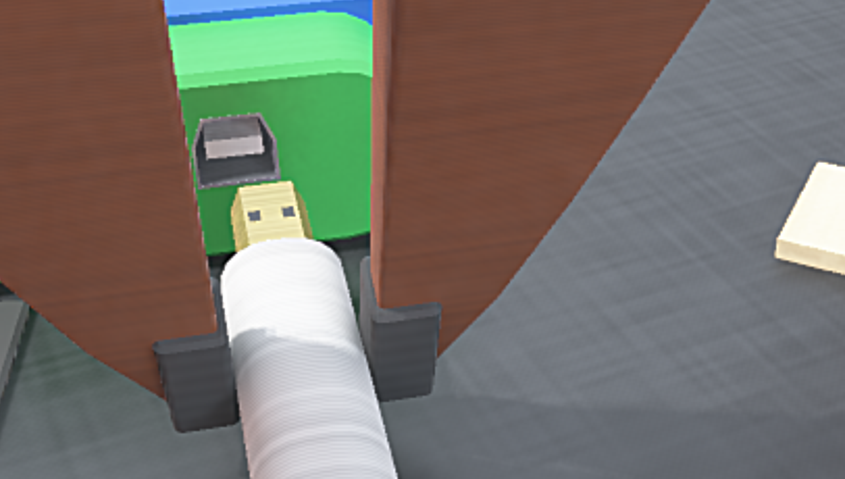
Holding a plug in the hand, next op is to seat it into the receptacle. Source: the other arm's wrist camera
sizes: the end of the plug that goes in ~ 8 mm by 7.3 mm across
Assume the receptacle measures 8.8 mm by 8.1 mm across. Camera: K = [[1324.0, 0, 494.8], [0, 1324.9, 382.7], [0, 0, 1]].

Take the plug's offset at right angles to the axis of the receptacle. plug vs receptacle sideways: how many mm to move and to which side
2.3 mm, left
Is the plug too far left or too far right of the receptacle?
right
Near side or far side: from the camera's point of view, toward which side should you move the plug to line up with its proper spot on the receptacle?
Near side
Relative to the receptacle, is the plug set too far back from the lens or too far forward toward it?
Too far back from the lens, 2.1 mm.
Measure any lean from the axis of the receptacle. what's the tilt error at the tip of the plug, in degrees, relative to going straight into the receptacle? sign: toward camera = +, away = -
+4°
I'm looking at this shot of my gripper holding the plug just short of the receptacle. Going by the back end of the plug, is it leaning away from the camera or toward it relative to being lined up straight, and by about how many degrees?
Away from the camera, 4°
